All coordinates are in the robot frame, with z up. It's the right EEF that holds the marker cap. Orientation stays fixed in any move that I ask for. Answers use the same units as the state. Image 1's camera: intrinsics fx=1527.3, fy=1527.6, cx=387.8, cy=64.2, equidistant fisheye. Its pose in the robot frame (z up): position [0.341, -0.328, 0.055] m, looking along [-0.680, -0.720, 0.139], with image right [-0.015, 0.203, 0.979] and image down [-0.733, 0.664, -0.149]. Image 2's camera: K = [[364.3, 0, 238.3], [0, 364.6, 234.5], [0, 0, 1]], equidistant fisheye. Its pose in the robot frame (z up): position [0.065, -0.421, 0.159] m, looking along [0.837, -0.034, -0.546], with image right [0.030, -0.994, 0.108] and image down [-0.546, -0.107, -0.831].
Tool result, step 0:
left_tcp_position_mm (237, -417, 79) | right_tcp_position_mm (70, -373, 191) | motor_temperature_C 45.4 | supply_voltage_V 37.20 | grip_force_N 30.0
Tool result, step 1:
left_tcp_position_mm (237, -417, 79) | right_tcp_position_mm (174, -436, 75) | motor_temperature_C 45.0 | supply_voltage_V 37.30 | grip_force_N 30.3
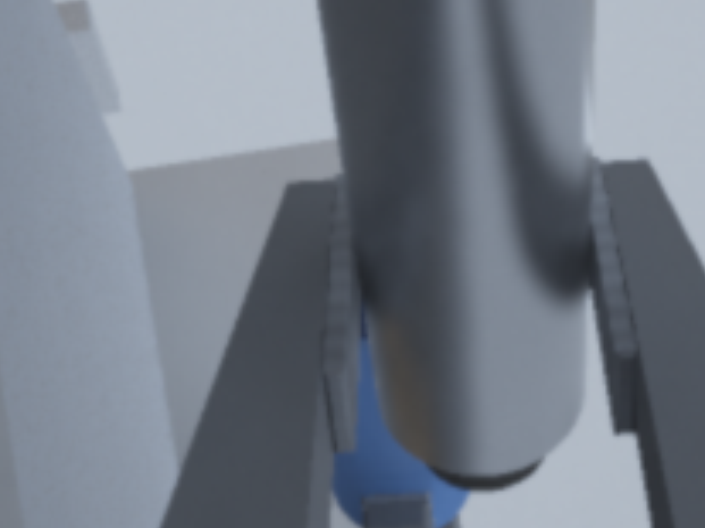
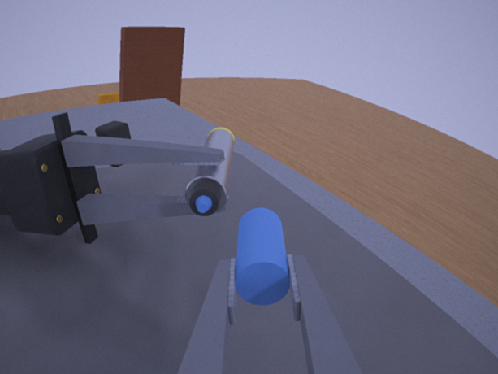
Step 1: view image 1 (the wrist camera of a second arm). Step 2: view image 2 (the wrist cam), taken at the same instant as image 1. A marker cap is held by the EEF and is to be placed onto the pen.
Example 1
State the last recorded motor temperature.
45.0 C

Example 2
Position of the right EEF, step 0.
(70, -373, 191)

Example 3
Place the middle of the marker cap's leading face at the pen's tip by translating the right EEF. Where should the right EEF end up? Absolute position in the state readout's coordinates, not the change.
(175, -409, 81)
